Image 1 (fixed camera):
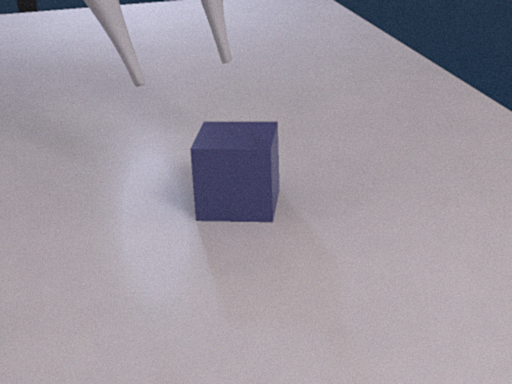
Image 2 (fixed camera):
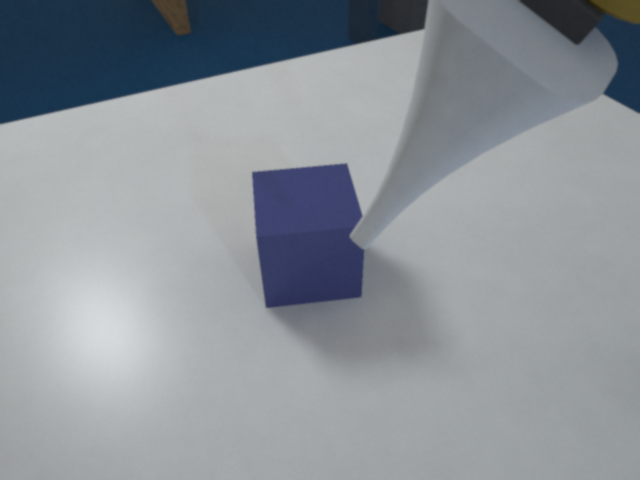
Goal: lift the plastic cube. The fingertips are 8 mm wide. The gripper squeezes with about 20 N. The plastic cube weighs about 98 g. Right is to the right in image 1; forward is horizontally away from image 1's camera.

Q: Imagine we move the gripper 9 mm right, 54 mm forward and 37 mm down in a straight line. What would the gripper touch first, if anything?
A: Nothing
